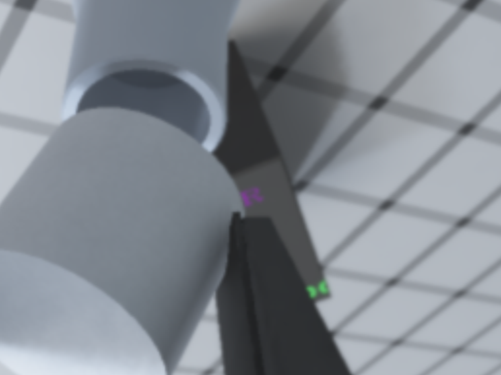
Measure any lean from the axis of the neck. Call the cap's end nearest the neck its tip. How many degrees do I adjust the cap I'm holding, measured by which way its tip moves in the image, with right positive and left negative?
-21°
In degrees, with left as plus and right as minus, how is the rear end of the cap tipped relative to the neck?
+21°
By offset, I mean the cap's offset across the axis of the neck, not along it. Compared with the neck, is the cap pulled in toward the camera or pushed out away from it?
Pulled in
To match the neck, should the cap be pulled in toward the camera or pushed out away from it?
Pushed out
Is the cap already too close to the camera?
Yes
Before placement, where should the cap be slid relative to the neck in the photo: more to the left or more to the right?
It should be slid more to the left.
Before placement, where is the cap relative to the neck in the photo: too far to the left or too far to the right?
It's too far to the right.
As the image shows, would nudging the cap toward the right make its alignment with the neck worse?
Yes
